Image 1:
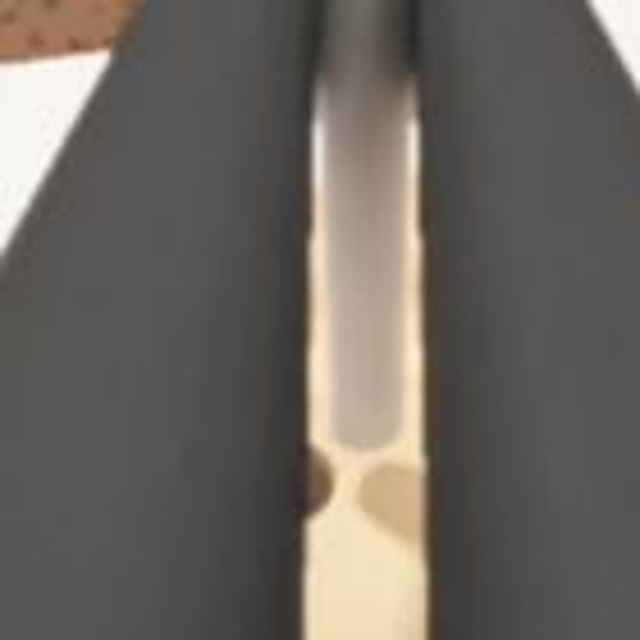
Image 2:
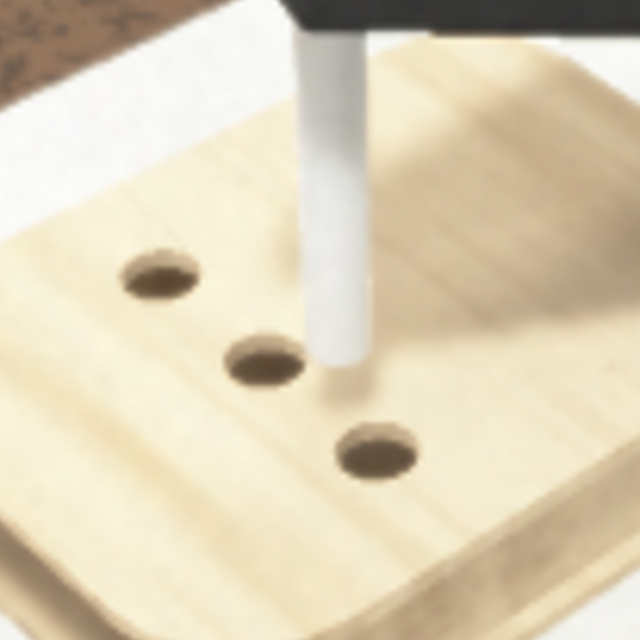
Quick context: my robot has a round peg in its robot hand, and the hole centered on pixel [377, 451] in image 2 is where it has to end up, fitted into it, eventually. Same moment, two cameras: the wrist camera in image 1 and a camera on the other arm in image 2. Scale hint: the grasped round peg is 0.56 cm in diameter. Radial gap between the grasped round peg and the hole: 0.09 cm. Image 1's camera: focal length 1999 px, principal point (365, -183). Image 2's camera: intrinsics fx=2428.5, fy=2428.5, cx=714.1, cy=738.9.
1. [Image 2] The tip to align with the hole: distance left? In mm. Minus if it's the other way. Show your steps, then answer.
Tip at (338, 344), hole at (377, 451)
Gap along the axis ≈ 7.5 mm
Pushed straight in, it lands at (345, 410)
Its miss has a component of 28.3 px left
Scale that way ≈ 11.84 px/mm
Offset = 28.3 / 11.84 = 2.4 mm
So: -2.4

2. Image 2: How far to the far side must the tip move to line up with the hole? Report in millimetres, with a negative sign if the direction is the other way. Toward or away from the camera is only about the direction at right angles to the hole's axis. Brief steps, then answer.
Image 2: tip at (338, 344), hole at (377, 451)
Image 1: tip at (365, 417), hole at (285, 481)
Let g be the gap along the axis, d the offset away from image 2's camera, and s the offset to the right in image 2
s ≈ -2.4 mm
In image 2 it looks 9.0 mm out along the axis: 0.72 g + 0.69 d + 0.01 s = 9.0
In image 1 it looks 3.9 mm out along the axis: 0.57 g - 0.39 d - 0.72 s = 3.9
Solving: g = 7.4 mm, d = 5.3 mm
So: -5.3

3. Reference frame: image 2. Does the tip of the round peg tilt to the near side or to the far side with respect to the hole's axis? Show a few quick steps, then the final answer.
Tip at (338, 344)
20 mm back along its center line: (332, 142)
If it were straight, that would be at (318, 147)
The difference has a component of 4.4 px to the far side
At about 7.99 px/mm, that's 4.4 / 7.99 = 0.6 mm
Its tail end leans asin(0.6 / 20) = 2° that way, so its tip points to the near side
So: Near side
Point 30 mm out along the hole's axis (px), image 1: (272, 195)
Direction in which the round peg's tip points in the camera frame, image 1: [0.00, 0.76, 0.65]
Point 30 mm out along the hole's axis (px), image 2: (351, 160)
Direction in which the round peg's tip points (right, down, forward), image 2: [-0.09, 0.66, 0.75]
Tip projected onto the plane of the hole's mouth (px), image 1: (365, 481)
